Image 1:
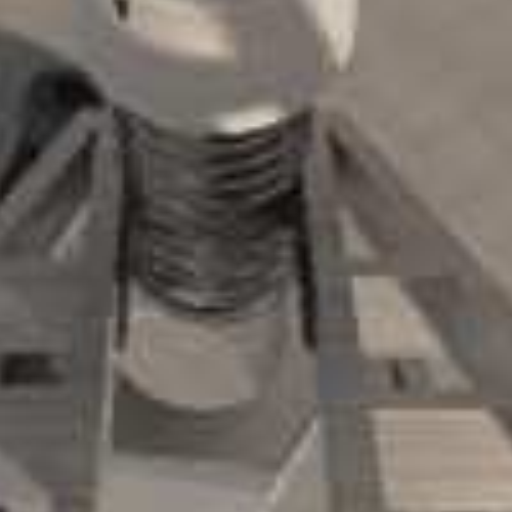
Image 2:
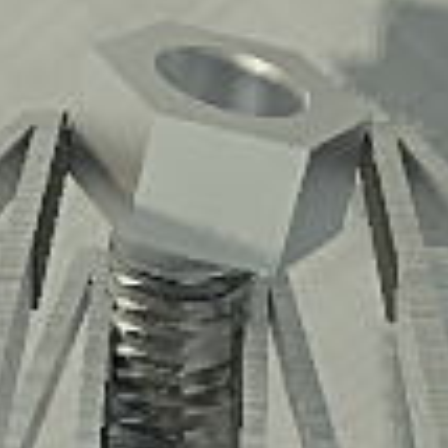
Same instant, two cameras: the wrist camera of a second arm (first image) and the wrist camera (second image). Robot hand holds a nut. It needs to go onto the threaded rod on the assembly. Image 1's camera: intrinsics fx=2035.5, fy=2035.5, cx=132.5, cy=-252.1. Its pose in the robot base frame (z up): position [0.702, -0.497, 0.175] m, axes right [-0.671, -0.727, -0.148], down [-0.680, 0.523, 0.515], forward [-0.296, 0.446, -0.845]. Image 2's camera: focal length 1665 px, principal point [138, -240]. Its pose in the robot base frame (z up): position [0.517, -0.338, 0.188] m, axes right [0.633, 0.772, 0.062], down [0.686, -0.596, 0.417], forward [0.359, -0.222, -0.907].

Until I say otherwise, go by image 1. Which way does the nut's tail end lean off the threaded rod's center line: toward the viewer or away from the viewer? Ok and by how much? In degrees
Away, 0.3 degrees
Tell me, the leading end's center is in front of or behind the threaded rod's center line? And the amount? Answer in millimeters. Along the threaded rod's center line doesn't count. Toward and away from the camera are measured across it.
In front, 3.7 mm
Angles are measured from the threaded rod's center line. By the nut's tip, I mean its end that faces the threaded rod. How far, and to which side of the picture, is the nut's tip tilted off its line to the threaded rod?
10.3° to the right
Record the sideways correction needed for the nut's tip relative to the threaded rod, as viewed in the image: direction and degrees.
Left, 10.3°
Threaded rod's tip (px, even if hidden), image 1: [212, 246]
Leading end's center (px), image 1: [194, 320]
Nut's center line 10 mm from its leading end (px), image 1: [174, 377]
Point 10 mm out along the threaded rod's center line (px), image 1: [211, 307]
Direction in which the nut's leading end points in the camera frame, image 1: [0.15, -0.70, -0.70]
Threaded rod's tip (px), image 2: [183, 234]
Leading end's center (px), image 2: [200, 201]
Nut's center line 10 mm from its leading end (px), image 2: [223, 112]
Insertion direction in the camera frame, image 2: [-0.05, 0.98, 0.20]
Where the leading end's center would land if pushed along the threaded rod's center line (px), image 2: [197, 252]
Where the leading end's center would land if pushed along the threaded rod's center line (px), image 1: [194, 285]
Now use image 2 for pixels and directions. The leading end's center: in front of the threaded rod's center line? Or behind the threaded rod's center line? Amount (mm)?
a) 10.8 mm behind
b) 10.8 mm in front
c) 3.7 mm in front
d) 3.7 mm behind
c
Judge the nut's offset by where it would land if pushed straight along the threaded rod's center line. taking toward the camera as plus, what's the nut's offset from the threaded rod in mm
+3.7 mm
